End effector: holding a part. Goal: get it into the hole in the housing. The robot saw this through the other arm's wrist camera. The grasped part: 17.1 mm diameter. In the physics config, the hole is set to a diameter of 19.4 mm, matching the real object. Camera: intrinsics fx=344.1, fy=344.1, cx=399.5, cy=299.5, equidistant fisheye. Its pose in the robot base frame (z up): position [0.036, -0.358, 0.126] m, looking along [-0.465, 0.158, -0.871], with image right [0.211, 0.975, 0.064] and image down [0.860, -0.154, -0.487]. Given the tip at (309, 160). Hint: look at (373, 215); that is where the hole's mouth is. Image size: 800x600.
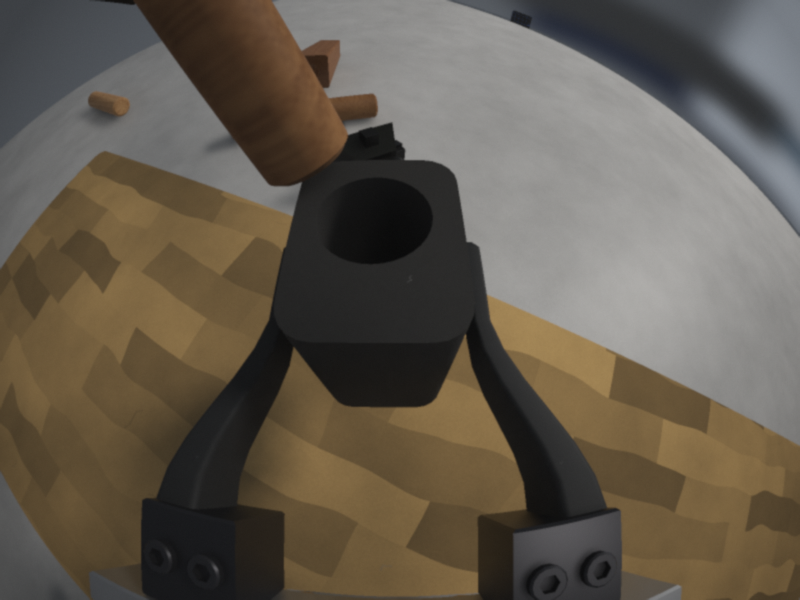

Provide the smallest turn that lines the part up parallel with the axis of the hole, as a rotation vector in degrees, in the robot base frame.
[-19, 11, 1]

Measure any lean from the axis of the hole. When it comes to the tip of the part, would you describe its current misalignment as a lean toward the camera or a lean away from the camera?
Toward

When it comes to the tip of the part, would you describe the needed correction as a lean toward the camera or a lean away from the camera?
Away

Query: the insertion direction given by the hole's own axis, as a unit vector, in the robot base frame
[0.01, 0.06, -1.00]

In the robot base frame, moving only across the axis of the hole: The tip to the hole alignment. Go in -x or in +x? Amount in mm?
14 mm +x

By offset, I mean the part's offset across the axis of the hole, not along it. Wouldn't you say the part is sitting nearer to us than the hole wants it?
No

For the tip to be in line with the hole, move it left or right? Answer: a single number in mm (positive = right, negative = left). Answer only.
9

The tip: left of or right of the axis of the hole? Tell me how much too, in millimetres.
9 mm left

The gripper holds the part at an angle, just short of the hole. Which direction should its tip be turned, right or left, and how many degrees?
Left, 19 degrees

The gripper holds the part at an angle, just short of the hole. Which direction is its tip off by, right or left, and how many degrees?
Right, 19 degrees
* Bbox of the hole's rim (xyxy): [315, 177, 432, 263]
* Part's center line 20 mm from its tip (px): (250, 70)
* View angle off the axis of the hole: 43°
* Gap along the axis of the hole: 3 mm
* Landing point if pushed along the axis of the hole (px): (312, 173)
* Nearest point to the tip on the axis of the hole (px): (372, 201)
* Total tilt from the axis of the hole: 22°
